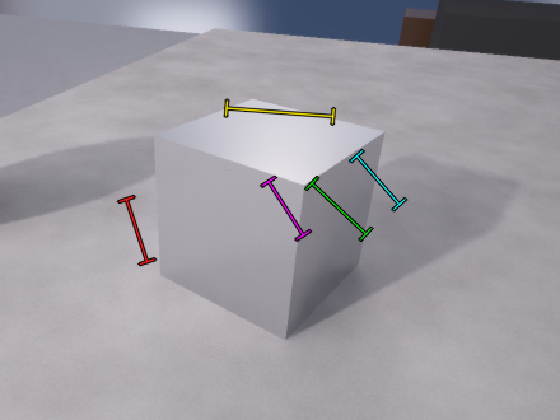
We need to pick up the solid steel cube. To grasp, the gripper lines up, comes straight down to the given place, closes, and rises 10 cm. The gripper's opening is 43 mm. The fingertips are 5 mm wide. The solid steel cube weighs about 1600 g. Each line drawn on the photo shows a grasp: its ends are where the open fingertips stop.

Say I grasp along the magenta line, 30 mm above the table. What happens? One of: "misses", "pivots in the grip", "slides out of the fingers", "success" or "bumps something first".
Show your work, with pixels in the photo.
Open fingertips: [268, 181] and [303, 235]
Way in: a finger hits the solid steel cube at [269, 115].
Answer: bumps something first
